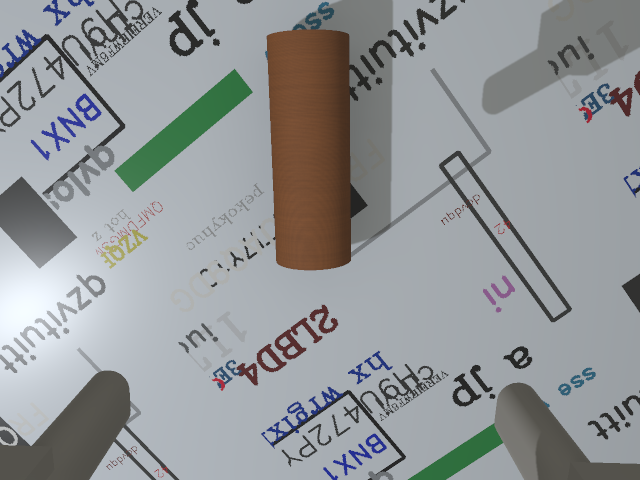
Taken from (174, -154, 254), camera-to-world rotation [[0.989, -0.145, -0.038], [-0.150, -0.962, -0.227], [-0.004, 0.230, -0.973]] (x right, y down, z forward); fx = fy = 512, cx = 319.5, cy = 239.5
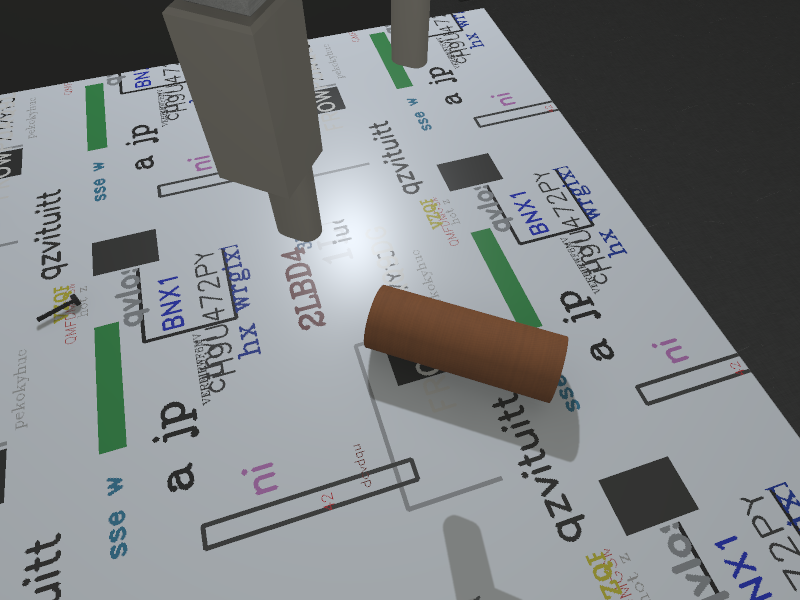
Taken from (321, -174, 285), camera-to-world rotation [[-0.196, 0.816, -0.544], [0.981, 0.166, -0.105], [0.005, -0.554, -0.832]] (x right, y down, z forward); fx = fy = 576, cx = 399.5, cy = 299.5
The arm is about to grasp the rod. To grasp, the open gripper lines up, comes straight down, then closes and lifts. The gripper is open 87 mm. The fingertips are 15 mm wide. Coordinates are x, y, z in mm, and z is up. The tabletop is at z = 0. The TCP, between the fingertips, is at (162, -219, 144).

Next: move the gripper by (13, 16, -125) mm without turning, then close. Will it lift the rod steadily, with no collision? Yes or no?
Yes

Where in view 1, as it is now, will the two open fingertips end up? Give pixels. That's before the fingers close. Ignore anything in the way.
(246, 222) and (431, 228)

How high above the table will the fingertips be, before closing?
20 mm
